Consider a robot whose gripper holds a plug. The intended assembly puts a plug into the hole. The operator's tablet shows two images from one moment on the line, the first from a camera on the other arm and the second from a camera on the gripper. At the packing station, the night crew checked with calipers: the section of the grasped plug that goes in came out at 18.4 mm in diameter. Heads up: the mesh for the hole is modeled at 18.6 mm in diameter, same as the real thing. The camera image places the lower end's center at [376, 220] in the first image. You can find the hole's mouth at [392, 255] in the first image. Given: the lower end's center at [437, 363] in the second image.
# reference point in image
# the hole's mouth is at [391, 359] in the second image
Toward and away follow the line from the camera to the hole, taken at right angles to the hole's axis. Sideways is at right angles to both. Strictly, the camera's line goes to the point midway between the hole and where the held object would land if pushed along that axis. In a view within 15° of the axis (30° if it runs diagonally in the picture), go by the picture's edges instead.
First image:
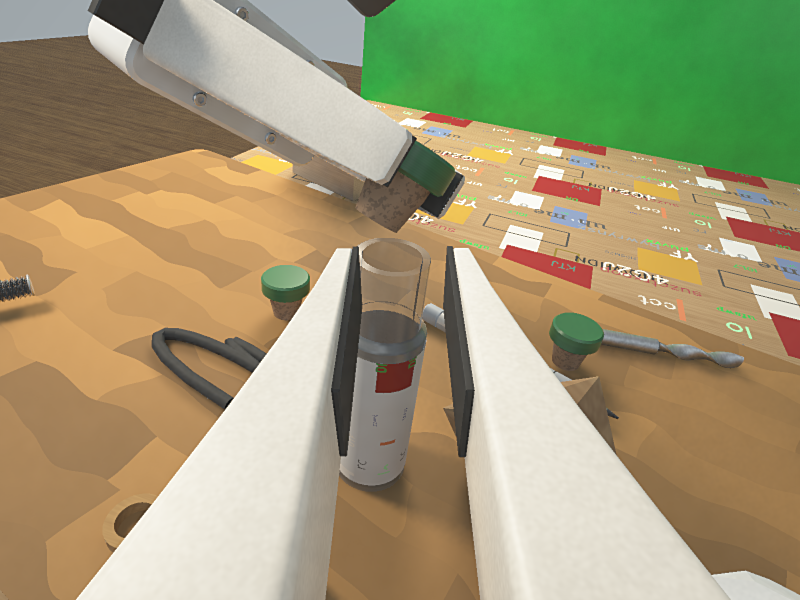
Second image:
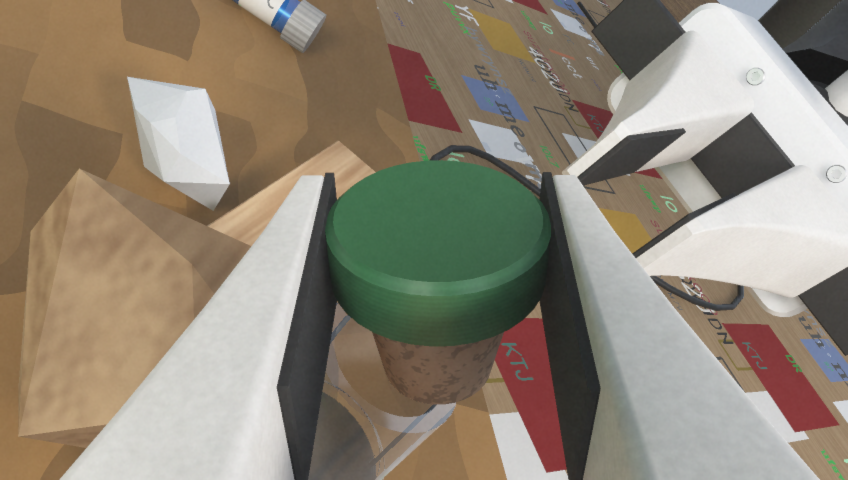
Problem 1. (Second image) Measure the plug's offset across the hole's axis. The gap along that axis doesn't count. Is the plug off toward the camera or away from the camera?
toward the camera
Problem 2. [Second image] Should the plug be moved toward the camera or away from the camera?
away from the camera
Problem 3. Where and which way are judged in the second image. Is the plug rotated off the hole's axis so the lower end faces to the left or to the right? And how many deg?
30° right
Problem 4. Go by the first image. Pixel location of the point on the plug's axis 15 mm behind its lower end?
[402, 175]
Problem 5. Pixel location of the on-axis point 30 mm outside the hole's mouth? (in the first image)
[403, 158]
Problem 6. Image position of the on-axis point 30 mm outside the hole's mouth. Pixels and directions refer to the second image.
[512, 228]
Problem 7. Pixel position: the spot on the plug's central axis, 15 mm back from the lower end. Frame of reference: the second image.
[437, 276]
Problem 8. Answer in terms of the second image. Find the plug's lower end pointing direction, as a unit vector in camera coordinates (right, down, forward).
[0.01, 0.80, 0.60]
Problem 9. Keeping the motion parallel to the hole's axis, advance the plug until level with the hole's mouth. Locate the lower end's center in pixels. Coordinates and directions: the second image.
[401, 400]
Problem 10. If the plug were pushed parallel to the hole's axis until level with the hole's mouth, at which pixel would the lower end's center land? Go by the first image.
[373, 249]
